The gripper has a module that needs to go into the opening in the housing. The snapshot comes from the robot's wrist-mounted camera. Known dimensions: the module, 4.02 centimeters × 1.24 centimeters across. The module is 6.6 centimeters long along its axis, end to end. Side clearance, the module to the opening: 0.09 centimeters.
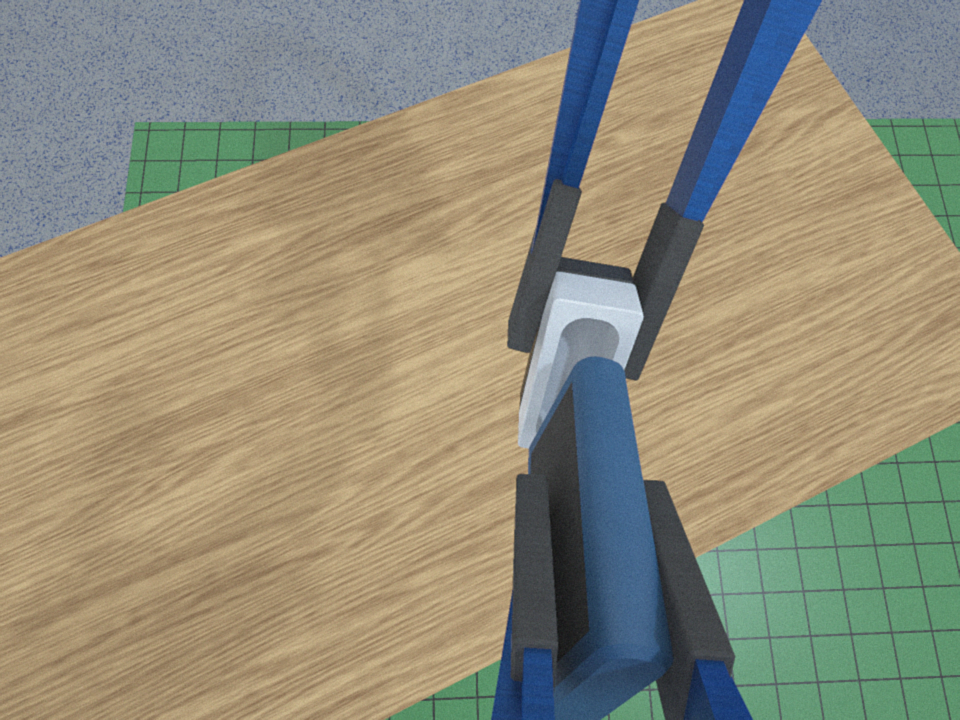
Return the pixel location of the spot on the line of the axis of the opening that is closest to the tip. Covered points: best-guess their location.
(575, 402)
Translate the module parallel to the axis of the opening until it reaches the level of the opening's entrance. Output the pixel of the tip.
(571, 396)
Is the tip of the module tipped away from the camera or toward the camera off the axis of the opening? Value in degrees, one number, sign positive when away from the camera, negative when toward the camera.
-5
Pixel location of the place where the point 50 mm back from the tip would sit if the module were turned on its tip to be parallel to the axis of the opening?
(584, 592)
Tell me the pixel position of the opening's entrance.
(574, 387)
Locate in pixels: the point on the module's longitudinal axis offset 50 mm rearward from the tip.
(585, 605)
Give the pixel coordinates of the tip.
(572, 411)
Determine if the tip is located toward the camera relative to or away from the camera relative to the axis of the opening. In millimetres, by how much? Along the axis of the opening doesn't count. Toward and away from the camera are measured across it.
Away, 3.0 mm
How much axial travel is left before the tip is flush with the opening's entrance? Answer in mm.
5.9 mm
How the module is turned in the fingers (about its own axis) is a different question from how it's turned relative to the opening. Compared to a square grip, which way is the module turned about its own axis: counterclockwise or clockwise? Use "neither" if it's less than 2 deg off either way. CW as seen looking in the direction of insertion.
Clockwise
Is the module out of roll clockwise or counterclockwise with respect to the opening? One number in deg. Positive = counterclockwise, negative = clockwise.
-9
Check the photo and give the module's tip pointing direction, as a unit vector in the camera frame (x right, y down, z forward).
[0.07, -0.66, 0.75]
